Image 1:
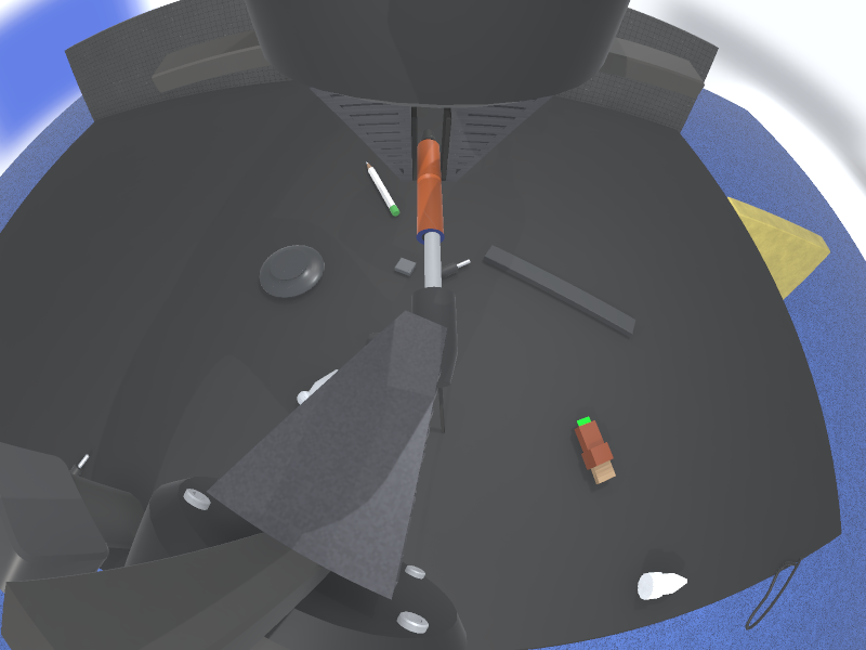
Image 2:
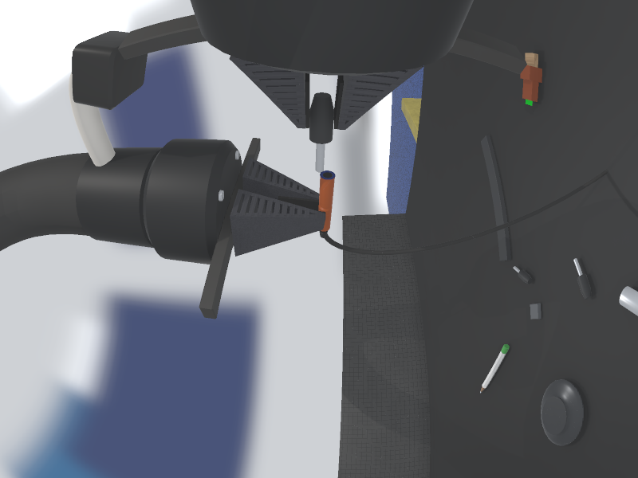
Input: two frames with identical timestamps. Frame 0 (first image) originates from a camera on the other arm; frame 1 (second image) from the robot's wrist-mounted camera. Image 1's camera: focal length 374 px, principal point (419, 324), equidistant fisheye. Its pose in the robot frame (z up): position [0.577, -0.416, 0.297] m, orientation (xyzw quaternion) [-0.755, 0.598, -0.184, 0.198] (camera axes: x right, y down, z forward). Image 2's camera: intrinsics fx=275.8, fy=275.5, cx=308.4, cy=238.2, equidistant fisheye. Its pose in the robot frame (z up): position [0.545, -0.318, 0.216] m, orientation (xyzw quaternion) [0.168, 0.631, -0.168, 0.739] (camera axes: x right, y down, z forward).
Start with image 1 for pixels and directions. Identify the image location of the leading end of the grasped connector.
(432, 234)

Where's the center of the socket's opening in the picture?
(430, 237)

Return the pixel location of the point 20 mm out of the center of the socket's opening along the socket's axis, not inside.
(431, 304)

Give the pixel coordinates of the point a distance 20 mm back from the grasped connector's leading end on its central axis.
(433, 305)

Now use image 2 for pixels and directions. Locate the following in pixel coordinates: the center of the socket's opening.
(327, 175)

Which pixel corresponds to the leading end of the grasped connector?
(319, 170)

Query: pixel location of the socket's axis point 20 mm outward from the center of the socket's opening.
(330, 139)

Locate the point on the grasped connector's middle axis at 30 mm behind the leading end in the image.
(321, 113)

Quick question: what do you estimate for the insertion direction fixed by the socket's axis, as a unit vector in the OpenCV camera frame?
[-0.01, 0.65, 0.76]

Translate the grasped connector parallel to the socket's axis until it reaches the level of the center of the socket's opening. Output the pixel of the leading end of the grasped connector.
(319, 174)

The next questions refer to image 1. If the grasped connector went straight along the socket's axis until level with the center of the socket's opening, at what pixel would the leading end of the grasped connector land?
(431, 228)

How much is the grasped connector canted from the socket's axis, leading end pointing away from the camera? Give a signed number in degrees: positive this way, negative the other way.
0

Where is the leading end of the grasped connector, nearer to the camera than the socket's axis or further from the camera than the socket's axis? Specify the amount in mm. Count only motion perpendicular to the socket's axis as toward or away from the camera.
Nearer, 4.0 mm

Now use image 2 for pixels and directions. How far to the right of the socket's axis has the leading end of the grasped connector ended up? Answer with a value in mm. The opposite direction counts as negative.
-4.1

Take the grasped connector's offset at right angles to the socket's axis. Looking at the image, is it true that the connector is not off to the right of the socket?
Yes
